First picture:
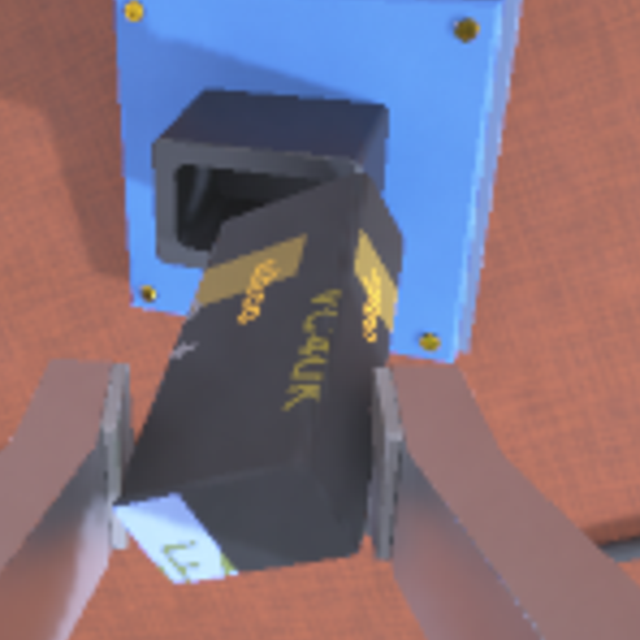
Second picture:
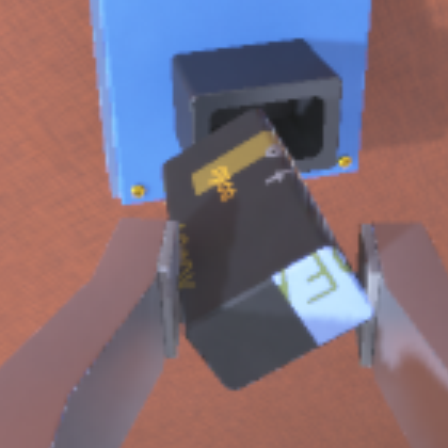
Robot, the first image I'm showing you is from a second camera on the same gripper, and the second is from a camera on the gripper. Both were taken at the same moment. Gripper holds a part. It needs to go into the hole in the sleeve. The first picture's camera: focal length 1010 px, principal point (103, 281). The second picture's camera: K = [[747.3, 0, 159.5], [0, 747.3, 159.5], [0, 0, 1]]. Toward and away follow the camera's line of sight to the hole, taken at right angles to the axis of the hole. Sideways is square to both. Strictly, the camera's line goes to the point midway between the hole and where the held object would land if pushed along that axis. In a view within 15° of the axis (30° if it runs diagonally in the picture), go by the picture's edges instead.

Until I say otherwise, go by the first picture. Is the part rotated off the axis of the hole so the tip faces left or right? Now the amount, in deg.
Left, 7.9 degrees

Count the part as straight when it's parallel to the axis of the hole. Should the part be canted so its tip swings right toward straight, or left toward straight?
Right

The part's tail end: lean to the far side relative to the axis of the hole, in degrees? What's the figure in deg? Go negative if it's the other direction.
3.2

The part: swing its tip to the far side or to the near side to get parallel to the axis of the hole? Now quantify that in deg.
Far side, 3.2 degrees

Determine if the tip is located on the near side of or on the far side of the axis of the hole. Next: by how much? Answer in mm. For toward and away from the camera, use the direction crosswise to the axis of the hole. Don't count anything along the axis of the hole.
Near side, 8 mm

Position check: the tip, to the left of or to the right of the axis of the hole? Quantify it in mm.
Right, 12 mm

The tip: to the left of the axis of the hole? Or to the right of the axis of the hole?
Right

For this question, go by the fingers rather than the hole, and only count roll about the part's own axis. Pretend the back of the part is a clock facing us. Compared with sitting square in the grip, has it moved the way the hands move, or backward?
It has moved backward, 29.6°.

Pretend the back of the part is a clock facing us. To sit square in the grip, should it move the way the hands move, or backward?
It should move the way the hands move, 29.6°.

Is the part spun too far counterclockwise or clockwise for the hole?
Counterclockwise

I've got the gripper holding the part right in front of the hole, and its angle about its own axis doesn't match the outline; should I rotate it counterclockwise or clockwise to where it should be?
Rotate it 28.3° clockwise.
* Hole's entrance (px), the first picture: (250, 216)
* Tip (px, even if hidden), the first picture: (311, 233)
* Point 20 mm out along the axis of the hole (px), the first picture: (218, 263)
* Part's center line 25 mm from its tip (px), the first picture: (288, 316)
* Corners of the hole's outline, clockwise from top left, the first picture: (173, 162), (333, 181), (328, 270), (176, 246)
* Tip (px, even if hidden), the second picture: (224, 161)
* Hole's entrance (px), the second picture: (267, 134)
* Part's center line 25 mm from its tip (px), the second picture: (239, 204)
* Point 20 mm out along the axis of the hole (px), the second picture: (290, 171)
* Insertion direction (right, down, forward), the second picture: [-0.17, -0.49, 0.86]
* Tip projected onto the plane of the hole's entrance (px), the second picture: (217, 147)
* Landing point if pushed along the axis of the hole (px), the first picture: (320, 215)

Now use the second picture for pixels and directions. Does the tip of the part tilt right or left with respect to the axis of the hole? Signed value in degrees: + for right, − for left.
2.6

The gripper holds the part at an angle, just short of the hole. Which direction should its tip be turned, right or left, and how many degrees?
Left, 2.6 degrees

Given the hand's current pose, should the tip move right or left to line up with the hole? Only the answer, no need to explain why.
Right

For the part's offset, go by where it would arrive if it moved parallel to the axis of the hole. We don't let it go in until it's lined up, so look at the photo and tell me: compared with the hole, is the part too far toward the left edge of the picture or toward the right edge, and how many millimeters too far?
Toward the left edge, 13 mm
